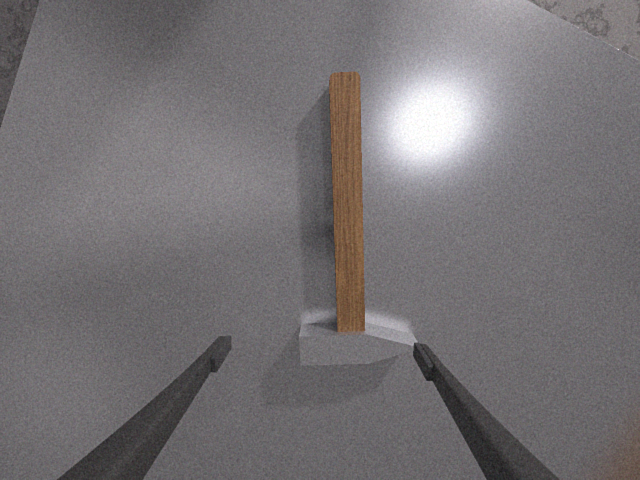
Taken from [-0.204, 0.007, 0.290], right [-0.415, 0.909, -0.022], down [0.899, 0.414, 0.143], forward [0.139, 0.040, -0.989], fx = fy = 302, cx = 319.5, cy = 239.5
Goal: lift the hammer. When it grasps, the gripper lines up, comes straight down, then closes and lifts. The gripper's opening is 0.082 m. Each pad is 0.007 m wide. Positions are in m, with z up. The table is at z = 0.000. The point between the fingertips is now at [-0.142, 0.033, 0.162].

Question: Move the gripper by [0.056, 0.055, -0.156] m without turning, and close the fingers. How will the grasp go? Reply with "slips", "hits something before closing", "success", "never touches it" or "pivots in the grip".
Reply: hits something before closing

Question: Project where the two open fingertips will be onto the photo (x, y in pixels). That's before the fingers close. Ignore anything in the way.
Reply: [309, 336] and [392, 339]

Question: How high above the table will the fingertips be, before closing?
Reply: 0.005 m

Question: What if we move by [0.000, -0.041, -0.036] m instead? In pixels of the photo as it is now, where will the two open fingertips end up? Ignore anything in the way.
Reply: [184, 282] and [329, 287]

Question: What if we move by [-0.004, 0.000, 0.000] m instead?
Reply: [235, 334] and [417, 341]

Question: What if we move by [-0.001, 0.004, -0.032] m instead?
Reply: [257, 316] and [404, 321]

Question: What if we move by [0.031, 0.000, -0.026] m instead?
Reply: [225, 366] and [374, 371]
